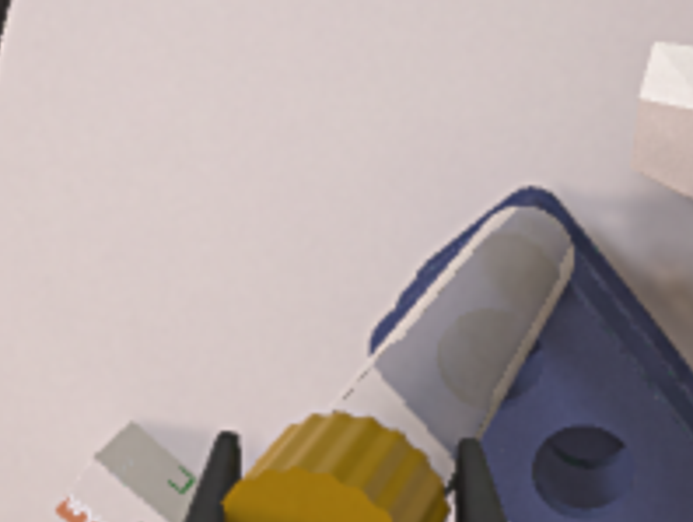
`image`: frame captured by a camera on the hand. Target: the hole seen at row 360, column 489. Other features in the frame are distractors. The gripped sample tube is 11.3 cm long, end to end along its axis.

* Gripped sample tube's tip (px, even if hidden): (526, 252)
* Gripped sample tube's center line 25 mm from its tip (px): (496, 295)
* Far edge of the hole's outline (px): (471, 406)
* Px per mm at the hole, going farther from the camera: 4.3
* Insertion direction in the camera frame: [0.18, -0.40, 0.90]
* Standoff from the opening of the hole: 1.7 mm
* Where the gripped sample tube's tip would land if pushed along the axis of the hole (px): (526, 250)
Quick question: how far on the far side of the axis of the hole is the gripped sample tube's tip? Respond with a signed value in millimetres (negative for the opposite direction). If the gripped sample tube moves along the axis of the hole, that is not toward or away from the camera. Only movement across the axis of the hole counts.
-26.0
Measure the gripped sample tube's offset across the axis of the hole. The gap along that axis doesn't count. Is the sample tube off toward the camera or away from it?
toward
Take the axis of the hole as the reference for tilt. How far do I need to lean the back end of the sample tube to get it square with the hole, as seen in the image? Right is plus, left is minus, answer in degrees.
4.8°
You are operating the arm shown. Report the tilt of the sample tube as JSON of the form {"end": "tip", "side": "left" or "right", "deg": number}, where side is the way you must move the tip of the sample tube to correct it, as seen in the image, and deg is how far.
{"end": "tip", "side": "left", "deg": 4.8}
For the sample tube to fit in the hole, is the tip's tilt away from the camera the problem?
No
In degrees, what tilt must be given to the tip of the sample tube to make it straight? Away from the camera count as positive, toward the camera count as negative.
+7.9°
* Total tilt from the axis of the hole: 9.2°
